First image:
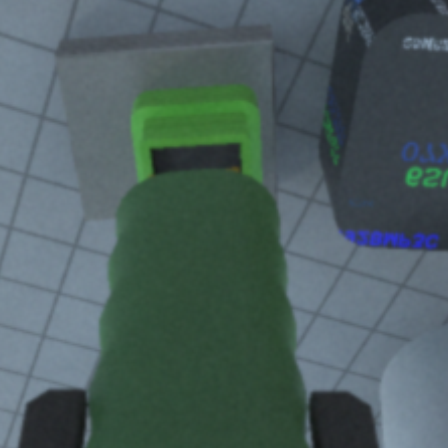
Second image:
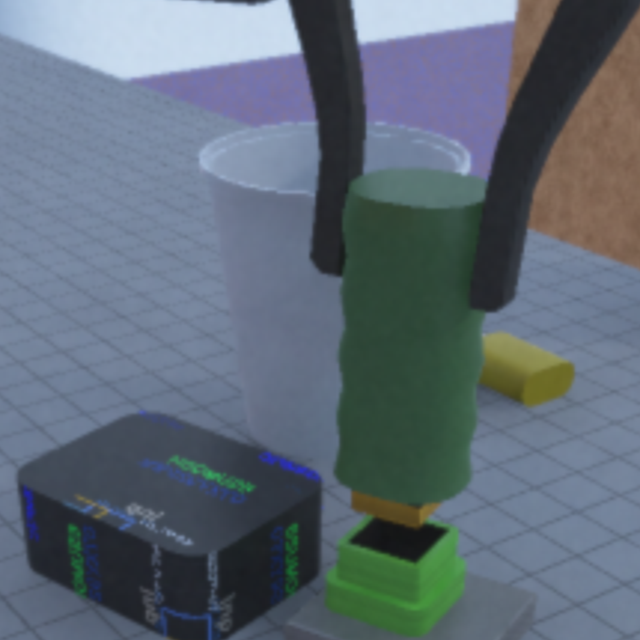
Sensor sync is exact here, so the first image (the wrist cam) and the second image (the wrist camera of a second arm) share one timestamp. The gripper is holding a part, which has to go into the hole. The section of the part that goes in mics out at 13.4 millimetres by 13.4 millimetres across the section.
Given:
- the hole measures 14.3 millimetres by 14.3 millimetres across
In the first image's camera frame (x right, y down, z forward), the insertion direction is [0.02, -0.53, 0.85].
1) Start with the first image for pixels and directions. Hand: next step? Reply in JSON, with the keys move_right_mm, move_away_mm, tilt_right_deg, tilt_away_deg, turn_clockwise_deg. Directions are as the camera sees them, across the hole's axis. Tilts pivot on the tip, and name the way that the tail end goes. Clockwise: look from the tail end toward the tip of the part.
{"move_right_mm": 0.0, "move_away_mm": 0.2, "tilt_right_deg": 0, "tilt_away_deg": 0, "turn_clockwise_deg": 2}
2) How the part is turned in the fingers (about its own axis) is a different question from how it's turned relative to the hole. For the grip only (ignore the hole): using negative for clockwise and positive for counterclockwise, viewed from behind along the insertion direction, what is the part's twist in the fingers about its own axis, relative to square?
6°
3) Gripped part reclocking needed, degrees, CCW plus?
-6°
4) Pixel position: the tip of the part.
(198,206)
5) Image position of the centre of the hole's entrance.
(198,183)
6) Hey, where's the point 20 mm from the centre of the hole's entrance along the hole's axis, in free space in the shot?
(198,261)
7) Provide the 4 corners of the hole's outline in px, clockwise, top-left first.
(149,148), (240,142), (244,216), (158,221)
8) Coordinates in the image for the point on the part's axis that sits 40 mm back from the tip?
(197,412)
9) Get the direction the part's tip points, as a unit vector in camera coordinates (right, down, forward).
[0.02, -0.53, 0.85]
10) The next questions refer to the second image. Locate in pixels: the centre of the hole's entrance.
(398,535)
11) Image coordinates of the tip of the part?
(400,504)
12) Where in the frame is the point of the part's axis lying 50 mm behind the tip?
(419,226)
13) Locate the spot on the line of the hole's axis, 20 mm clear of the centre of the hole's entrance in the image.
(405,437)
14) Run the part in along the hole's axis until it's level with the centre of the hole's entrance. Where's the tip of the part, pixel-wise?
(398,536)
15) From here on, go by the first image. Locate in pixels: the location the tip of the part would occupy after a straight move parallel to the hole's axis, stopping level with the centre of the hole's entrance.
(198,182)
